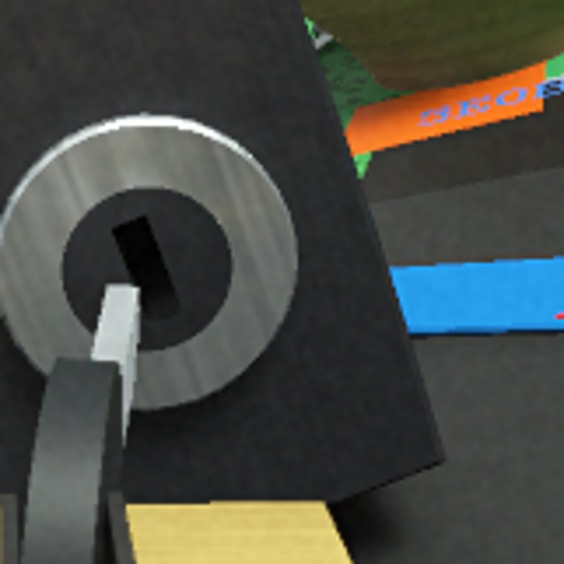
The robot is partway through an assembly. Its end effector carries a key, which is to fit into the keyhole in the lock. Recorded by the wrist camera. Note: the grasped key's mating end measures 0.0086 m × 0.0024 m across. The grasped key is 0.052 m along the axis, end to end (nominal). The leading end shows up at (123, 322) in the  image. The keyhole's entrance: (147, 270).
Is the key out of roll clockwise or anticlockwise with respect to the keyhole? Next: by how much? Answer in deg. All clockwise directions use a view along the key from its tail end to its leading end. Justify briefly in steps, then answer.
Across its leading end, its midline runs from (109, 321) to (138, 323)
Matched to the keyhole, that would run from (110, 326) to (137, 317)
So it's rolled about 22° clockwise
Final answer: 22 deg clockwise
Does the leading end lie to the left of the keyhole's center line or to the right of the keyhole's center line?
Left
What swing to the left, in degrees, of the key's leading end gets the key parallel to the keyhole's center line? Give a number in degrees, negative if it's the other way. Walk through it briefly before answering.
Leading end at (123, 322)
30 mm back along its center line: (90, 499)
If it were straight, that would be at (165, 480)
The difference has a component of 77.8 px to the left
At about 15.85 px/mm, that's 77.8 / 15.85 = 4.9 mm
Its tail end leans asin(4.9 / 30) = 9° that way, so its leading end points to the right
Final answer: +9
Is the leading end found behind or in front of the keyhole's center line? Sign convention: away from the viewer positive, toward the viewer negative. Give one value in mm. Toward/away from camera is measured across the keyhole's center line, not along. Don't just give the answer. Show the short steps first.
Leading end at (123, 322), keyhole at (147, 270)
Gap along the axis ≈ 4.7 mm
Pushed straight in, it lands at (119, 303)
Its miss has a component of 23.4 px away from the viewer
Scale that way ≈ 11.16 px/mm
Offset = 23.4 / 11.16 = 2.1 mm
Final answer: +2.1
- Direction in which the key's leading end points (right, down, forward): [0.17, -0.40, 0.90]
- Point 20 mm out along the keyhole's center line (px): (176, 353)
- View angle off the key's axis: 22 deg
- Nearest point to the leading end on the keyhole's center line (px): (153, 287)
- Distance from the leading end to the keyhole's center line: 3.8 mm
